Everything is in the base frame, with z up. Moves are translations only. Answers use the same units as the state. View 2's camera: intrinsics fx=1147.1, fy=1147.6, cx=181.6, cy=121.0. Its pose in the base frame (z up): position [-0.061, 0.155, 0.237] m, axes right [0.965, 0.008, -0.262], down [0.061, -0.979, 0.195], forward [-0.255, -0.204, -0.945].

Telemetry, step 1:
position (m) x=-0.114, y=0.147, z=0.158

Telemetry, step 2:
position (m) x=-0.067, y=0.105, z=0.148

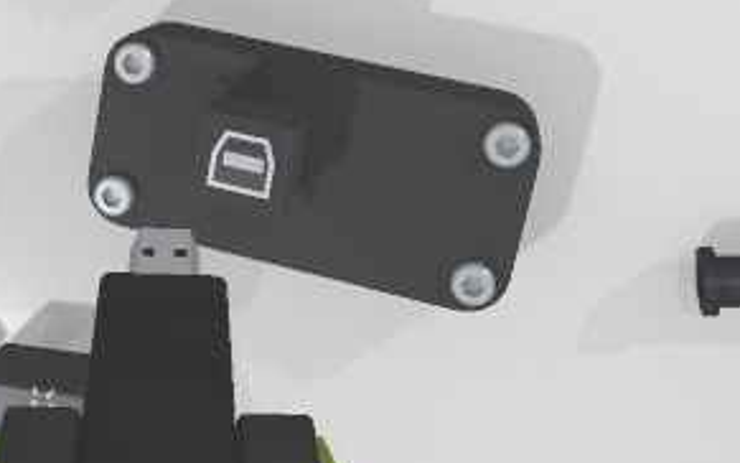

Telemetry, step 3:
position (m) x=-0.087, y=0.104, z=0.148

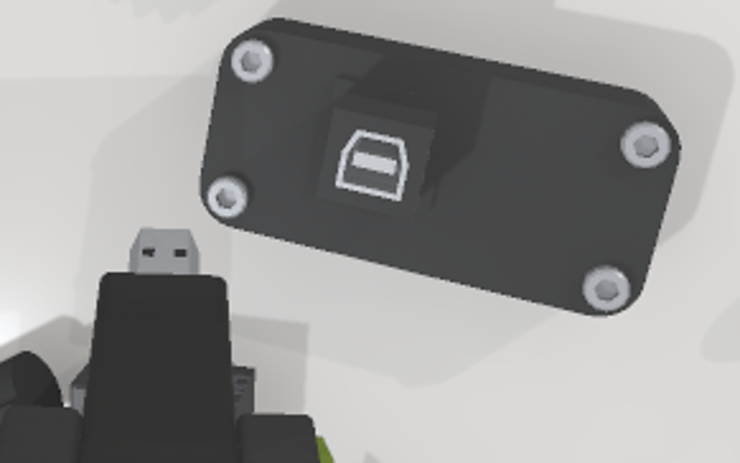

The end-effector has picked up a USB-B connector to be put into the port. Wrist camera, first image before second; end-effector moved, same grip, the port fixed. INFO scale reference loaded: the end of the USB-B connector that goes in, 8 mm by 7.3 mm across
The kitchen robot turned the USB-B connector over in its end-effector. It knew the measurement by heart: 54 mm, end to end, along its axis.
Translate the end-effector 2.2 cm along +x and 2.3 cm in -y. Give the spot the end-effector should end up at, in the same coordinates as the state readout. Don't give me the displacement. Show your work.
Now at x=-0.087, y=0.104, z=0.148
Move by x=0.022, y=-0.023, z=0.000
x: -0.087 + 0.022 = -0.065
y: 0.104 - 0.023 = 0.081
z: 0.148 + 0.000 = 0.148
So: x=-0.065, y=0.081, z=0.148
